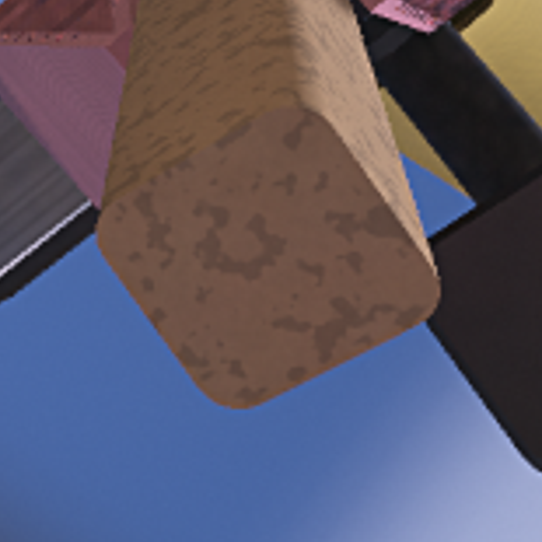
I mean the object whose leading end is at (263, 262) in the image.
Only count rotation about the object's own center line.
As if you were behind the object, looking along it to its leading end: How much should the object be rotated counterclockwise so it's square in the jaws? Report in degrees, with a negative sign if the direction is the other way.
-8

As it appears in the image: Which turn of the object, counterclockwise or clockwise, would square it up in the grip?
Counterclockwise
